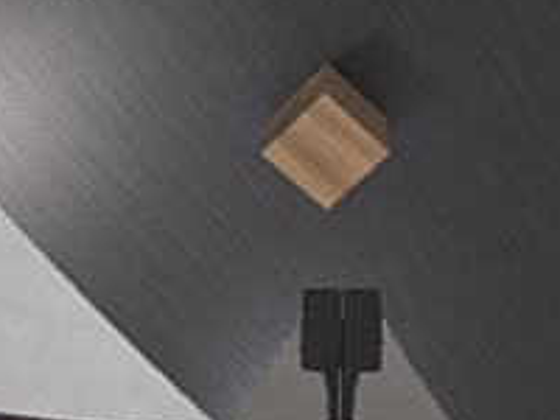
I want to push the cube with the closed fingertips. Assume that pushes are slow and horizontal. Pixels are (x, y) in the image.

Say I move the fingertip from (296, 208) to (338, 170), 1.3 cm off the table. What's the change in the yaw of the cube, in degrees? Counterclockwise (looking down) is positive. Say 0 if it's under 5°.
29
